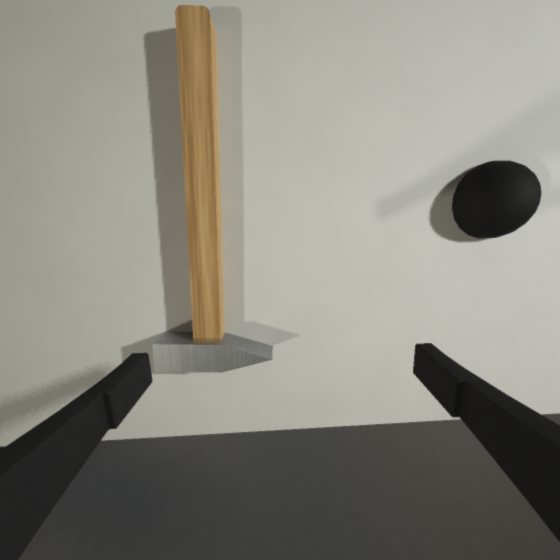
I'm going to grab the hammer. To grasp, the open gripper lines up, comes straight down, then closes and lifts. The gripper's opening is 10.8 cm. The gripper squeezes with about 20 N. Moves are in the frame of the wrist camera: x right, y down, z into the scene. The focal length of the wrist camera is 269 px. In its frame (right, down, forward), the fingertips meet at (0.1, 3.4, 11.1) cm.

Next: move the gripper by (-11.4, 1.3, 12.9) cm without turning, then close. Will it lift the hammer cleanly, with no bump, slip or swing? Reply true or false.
false
